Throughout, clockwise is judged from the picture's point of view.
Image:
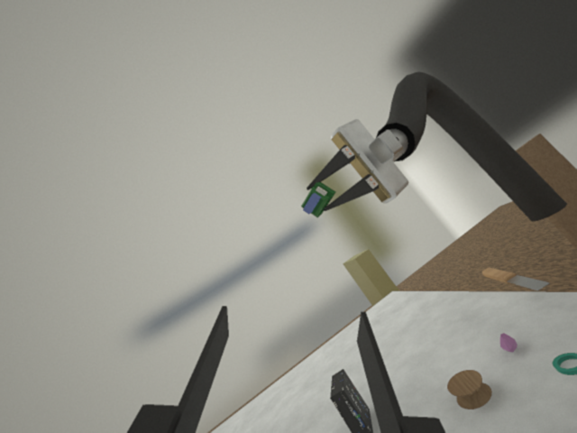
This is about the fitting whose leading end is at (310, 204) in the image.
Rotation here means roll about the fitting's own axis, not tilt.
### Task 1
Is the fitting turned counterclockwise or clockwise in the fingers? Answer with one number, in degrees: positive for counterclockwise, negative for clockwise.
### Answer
19
